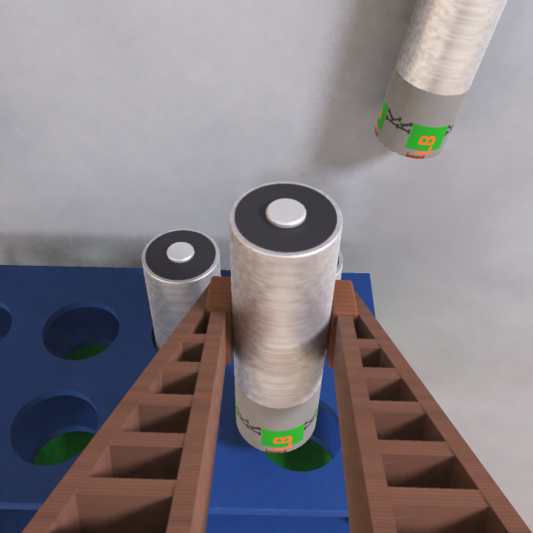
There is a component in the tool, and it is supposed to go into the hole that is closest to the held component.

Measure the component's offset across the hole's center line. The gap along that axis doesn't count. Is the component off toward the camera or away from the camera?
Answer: toward the camera
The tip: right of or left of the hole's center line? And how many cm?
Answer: left, 0.66 cm
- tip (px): [276, 417]
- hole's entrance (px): [299, 431]
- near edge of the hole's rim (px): [297, 471]
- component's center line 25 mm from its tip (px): [278, 360]
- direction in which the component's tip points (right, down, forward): [-0.02, 0.70, 0.72]
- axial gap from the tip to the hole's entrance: 0.80 cm
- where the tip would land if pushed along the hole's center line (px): [275, 432]
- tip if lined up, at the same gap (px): [301, 415]
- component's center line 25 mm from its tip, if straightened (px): [278, 360]
